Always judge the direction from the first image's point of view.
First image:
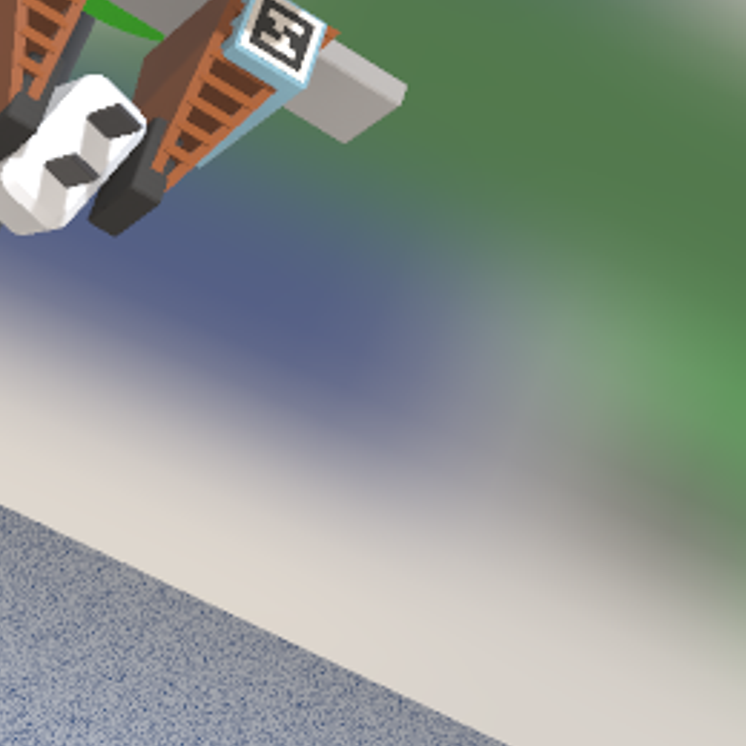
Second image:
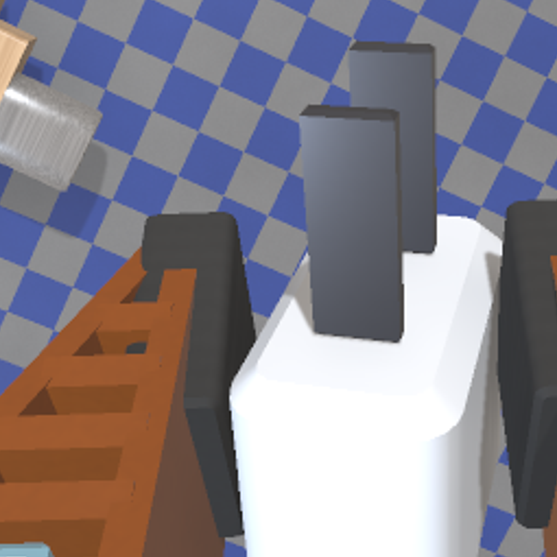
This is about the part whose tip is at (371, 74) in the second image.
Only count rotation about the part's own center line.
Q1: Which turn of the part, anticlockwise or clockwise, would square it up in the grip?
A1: Anticlockwise
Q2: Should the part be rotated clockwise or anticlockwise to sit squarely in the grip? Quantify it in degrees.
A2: Anticlockwise, 14 degrees
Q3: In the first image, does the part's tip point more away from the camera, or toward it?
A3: Toward
